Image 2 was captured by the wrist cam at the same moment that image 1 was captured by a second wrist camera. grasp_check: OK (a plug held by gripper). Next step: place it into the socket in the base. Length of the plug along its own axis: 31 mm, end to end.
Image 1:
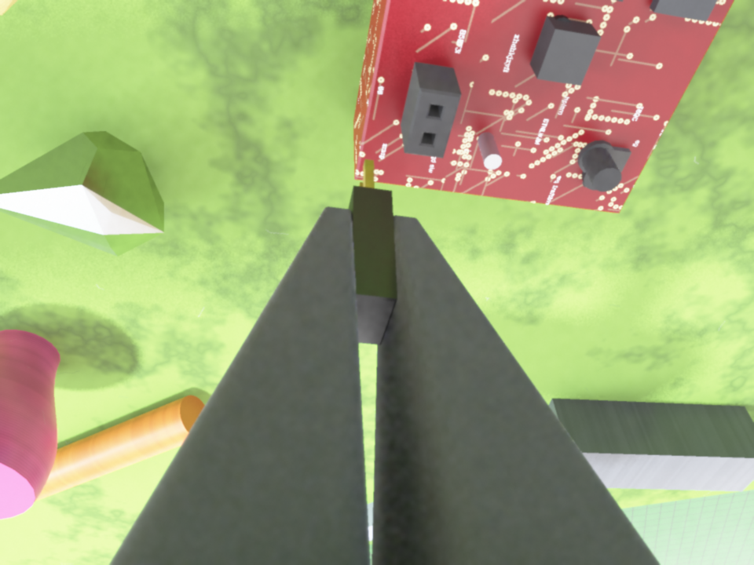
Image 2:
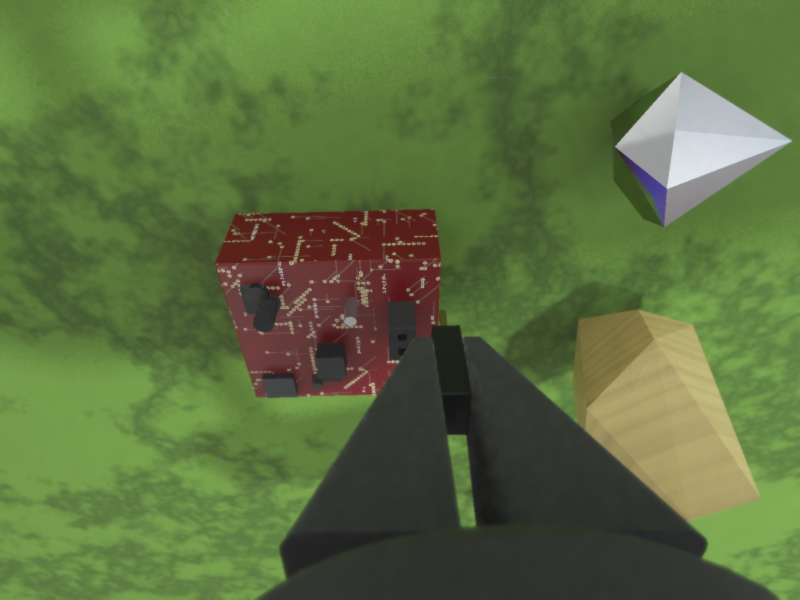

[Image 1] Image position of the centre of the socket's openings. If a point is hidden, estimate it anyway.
[432, 125]
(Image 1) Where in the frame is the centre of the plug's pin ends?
[365, 174]
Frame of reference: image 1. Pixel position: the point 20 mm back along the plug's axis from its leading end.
[366, 263]
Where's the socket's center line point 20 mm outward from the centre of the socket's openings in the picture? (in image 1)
[446, 196]
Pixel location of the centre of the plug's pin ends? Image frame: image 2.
[441, 321]
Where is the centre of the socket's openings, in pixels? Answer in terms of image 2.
[402, 345]
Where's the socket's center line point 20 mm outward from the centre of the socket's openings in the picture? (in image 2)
[404, 409]
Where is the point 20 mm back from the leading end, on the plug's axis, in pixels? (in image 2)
[448, 377]
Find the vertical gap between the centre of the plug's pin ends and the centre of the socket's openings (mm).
1.9
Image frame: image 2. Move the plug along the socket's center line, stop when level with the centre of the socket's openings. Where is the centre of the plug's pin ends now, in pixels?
[441, 316]
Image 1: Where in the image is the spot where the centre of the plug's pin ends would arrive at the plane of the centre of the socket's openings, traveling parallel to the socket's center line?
[365, 168]
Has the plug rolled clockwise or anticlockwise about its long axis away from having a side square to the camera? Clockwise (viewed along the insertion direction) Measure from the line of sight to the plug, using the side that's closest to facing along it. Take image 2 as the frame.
clockwise
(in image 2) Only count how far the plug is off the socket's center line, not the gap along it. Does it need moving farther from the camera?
Yes.
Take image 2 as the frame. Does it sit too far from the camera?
No.
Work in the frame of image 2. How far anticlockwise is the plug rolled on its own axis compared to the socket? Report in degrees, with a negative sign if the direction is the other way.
-1
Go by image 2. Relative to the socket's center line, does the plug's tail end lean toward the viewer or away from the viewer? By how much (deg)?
8 degrees toward
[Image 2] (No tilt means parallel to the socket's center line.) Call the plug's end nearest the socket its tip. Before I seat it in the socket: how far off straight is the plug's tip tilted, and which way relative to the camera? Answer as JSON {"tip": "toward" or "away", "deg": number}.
{"tip": "away", "deg": 8}
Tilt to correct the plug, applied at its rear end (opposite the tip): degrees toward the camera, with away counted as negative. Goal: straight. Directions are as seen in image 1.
8°
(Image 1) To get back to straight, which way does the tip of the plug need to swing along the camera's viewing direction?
Away from the camera
